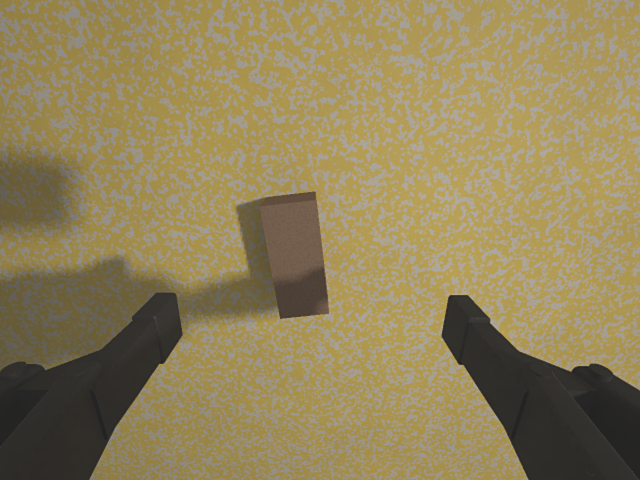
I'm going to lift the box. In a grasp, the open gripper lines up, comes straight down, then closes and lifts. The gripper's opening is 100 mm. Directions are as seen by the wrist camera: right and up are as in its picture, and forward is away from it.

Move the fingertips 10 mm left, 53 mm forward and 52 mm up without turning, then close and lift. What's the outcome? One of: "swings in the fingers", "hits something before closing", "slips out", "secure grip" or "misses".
secure grip

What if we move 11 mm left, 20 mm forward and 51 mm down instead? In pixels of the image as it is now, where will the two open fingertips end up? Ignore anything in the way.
[175, 417] and [400, 417]

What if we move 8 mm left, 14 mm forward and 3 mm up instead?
[177, 300] and [413, 302]

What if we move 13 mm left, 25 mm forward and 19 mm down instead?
[177, 341] and [394, 342]

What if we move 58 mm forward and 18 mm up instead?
[227, 256] and [402, 258]

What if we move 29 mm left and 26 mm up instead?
[101, 246] and [367, 249]

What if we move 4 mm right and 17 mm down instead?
[190, 358] and [454, 359]

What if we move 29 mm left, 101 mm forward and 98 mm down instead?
[205, 417] and [345, 417]
